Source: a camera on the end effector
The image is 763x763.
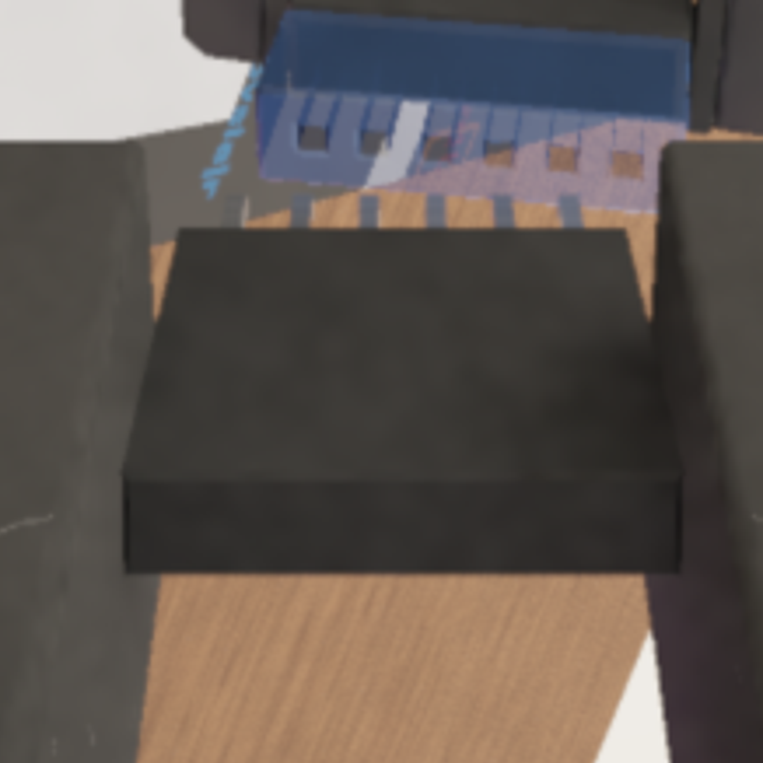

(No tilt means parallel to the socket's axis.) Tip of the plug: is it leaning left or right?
Left.
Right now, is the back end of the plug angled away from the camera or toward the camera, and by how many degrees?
Toward the camera, 14 degrees
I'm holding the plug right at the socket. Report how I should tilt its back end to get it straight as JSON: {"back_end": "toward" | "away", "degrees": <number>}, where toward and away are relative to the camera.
{"back_end": "away", "degrees": 14}
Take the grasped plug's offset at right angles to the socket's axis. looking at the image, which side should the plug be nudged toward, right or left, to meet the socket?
right
